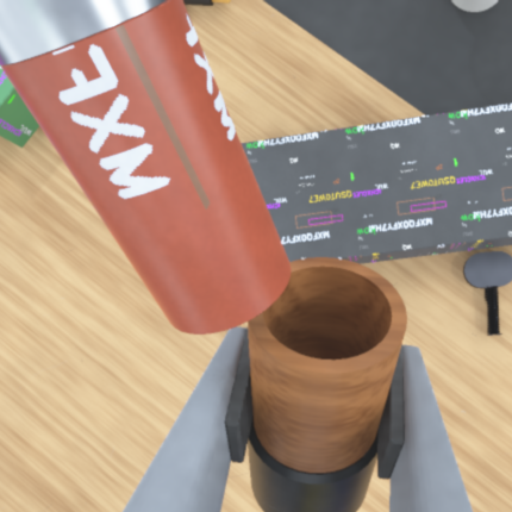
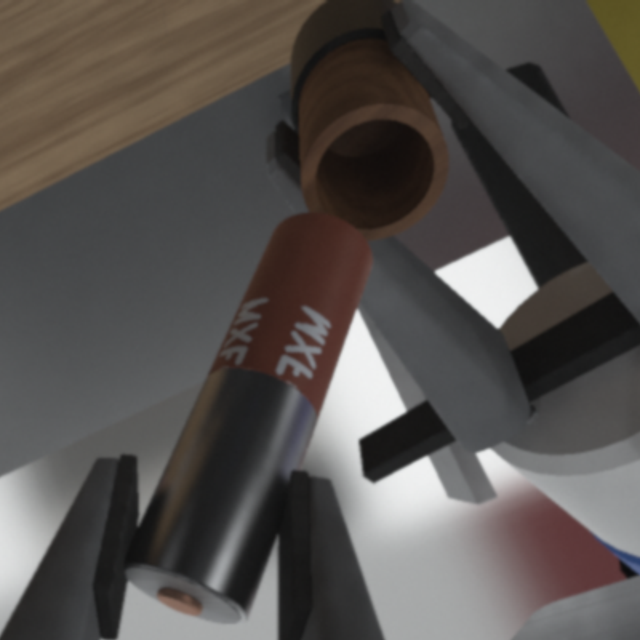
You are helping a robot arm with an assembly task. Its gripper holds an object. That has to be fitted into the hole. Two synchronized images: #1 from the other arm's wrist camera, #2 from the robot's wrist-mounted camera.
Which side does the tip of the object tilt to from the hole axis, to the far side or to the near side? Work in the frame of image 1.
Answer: Near side
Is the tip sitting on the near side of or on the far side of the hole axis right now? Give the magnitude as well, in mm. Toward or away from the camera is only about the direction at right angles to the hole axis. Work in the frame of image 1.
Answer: Near side, 1 mm
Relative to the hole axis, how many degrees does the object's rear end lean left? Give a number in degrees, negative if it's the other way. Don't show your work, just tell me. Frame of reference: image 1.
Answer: 20
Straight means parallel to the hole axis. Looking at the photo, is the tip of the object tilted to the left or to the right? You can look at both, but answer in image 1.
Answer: To the right.
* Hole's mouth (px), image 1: (327,309)
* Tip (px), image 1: (229,289)
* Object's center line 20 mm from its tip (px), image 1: (159,155)
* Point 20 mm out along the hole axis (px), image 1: (340,191)
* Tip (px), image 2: (320,252)
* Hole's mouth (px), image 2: (373,177)
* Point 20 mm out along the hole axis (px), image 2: (386,244)
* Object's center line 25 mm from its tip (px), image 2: (276,363)
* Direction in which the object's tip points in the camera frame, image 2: [0.37, -0.82, 0.44]
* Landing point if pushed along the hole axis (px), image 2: (319,240)
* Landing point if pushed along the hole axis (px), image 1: (231,310)
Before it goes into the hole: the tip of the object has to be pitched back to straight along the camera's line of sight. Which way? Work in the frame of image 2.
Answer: Away from the lens
